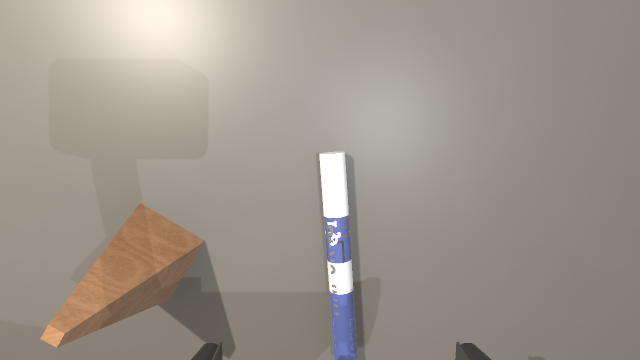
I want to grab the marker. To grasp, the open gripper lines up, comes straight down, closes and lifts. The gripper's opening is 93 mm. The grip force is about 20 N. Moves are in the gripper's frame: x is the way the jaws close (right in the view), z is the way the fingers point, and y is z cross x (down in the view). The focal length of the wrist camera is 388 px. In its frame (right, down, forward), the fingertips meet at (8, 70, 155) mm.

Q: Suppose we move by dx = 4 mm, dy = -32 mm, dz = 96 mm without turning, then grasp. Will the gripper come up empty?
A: Yes
